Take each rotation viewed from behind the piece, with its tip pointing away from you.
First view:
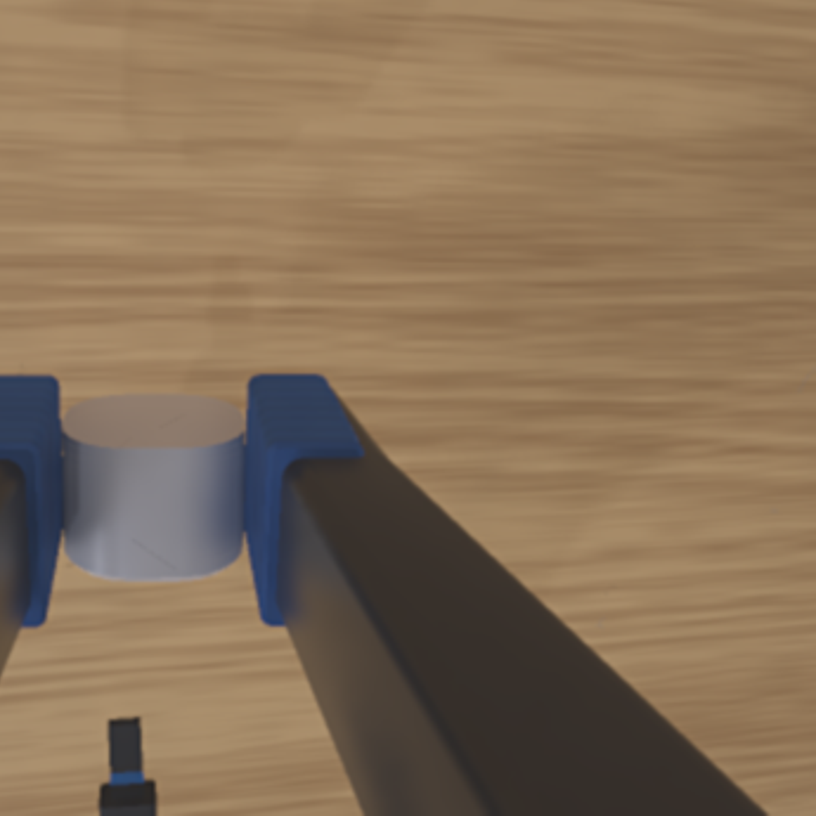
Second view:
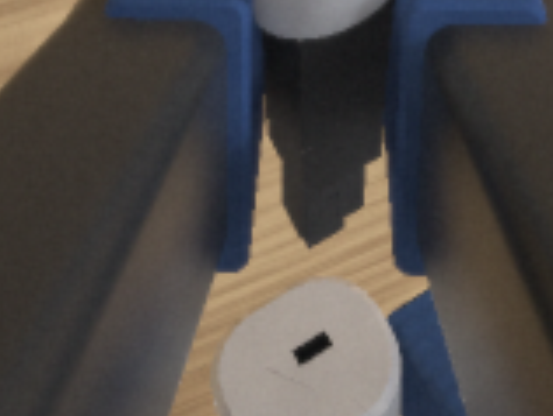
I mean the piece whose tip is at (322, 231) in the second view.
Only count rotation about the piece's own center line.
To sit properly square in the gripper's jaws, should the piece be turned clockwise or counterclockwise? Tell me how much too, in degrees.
30° clockwise
